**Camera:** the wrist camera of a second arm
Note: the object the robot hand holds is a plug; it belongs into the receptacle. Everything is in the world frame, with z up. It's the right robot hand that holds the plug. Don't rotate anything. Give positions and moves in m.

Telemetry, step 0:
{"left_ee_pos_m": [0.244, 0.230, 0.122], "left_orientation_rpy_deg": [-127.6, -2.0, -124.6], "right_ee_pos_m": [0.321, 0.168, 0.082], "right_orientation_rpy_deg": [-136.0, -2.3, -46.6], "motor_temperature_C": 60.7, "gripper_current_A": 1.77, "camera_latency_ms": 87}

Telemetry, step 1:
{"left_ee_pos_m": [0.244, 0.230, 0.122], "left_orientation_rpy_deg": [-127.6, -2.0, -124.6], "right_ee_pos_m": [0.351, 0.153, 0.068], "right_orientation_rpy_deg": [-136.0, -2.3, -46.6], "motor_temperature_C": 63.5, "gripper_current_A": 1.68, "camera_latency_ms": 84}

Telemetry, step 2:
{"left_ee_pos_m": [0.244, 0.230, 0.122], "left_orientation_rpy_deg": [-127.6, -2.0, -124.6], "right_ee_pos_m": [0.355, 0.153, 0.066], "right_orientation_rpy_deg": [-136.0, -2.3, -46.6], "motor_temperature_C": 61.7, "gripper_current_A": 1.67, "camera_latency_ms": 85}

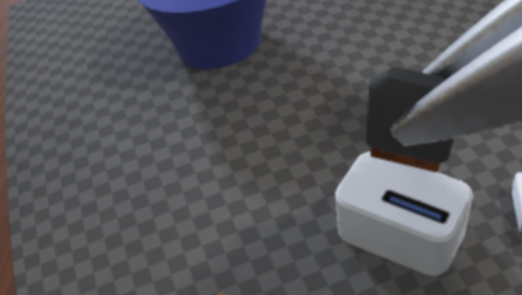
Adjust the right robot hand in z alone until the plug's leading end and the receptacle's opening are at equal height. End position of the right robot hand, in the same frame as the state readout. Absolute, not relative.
[0.355, 0.153, 0.049]
